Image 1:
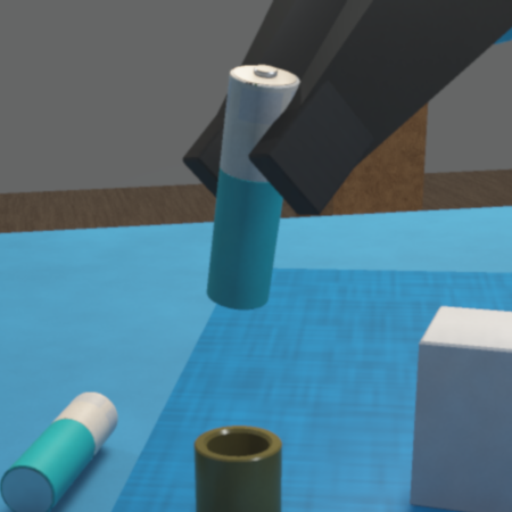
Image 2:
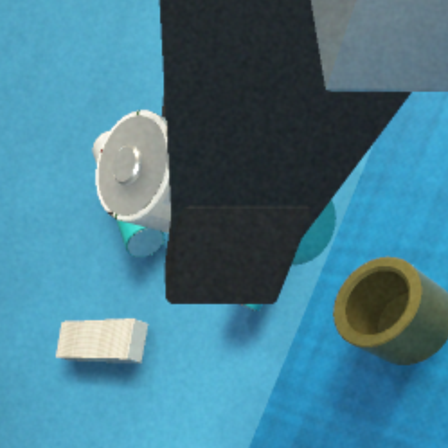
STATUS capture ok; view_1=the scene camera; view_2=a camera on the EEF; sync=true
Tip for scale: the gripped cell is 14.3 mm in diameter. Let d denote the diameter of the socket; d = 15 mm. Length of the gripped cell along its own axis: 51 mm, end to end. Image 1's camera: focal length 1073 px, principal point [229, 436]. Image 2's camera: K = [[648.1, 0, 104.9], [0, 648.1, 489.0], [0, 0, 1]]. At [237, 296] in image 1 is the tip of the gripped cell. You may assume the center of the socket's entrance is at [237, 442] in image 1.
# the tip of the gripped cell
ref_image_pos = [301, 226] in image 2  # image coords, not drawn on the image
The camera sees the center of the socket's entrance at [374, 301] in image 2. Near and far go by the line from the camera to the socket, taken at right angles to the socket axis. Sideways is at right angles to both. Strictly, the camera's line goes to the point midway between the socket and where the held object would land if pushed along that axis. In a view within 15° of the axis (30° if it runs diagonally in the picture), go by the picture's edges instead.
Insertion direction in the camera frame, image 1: [0.02, 0.92, 0.40]
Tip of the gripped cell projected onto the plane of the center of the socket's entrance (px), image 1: [239, 433]
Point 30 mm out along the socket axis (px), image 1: [236, 320]
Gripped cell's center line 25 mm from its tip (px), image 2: [229, 201]

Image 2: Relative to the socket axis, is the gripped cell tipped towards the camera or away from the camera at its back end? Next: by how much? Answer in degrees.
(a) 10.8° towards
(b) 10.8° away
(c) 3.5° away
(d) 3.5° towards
a

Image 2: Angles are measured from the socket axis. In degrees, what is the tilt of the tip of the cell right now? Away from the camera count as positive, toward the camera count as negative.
+10.8°
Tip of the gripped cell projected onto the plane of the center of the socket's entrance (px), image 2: [382, 280]

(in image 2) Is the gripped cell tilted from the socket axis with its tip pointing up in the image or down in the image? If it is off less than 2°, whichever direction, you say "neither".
Up
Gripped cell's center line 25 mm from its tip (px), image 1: [250, 192]
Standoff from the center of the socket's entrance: 34.1 mm
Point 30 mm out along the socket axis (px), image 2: [304, 259]

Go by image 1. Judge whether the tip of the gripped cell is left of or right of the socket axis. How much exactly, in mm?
0.3 mm right
